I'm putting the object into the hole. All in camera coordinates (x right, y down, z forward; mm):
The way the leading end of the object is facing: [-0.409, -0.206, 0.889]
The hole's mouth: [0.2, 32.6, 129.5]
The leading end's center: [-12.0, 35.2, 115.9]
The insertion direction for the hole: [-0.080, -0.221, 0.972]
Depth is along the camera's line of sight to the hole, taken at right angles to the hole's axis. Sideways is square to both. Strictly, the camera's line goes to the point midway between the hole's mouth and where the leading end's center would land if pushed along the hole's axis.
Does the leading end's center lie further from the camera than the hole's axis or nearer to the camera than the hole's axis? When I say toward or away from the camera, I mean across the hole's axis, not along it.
Nearer

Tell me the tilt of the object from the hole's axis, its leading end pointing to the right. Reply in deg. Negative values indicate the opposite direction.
-19.5

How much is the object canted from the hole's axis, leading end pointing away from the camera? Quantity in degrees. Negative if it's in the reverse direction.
-1.3

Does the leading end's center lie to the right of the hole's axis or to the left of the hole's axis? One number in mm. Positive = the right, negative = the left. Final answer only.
-13
